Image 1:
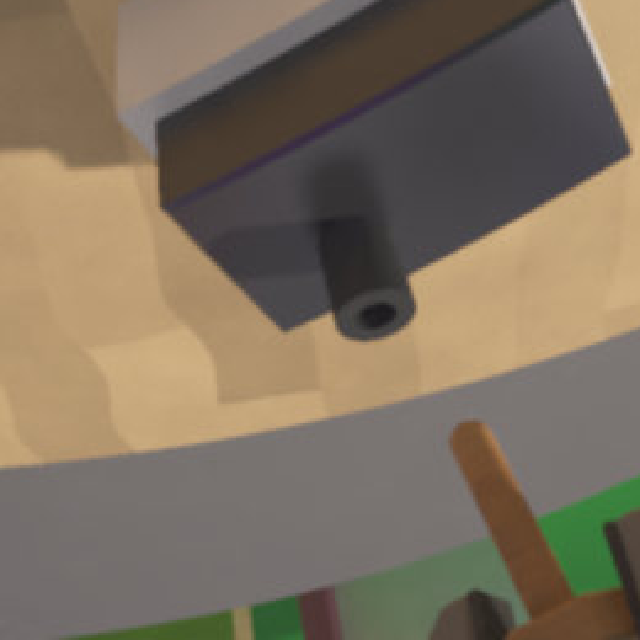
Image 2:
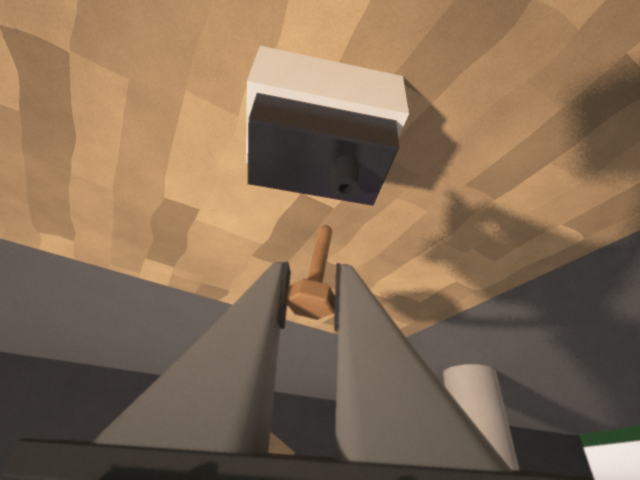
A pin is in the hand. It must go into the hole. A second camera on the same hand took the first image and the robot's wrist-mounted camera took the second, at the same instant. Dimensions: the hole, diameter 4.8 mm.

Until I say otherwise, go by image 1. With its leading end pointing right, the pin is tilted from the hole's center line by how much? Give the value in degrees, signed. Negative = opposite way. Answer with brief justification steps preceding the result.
Leading end at [463, 425]
20 mm back along its center line: [545, 594]
If it were straight, that would be at [520, 604]
The difference has a component of 27.6 px right
At about 11.98 px/mm, that's 27.6 / 11.98 = 2.3 mm
Its tail end leans asin(2.3 / 20) = 7° that way, so its leading end points left
Answer: -7
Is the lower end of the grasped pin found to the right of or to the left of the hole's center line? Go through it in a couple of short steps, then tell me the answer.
Leading end at [463, 425], hole at [376, 316]
Gap along the axis ≈ 17.5 mm
Pushed straight in, it lands at [420, 294]
Its miss has a component of 48.7 px right
Scale that way ≈ 9.14 px/mm
Offset = 48.7 / 9.14 = 5.3 mm
Answer: right
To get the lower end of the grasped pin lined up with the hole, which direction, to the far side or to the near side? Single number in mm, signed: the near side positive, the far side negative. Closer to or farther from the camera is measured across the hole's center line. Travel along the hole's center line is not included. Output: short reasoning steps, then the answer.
Image 1: leading end at [463, 425], hole at [376, 316]
Image 2: leading end at [326, 226], hole at [345, 189]
Let g be the gap along the axis, d the offset away from image 1's camera, and s the offset to the right in image 1
s ≈ 5.3 mm
In image 1 it looks 13.2 mm out along the axis: 0.8 g + 0.59 d - 0.02 s = 13.2
In image 2 it looks 11.5 mm out along the axis: 0.7 g - 0.65 d - 0.31 s = 11.5
Solving: g = 17.6 mm, d = -1.3 mm
Answer: -1.3
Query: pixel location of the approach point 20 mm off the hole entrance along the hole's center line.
[418, 468]
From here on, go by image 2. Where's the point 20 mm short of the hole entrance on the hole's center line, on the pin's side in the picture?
[344, 235]
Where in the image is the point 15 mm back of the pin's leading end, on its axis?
[317, 266]
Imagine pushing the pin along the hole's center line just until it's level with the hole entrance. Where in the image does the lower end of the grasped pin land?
[329, 186]
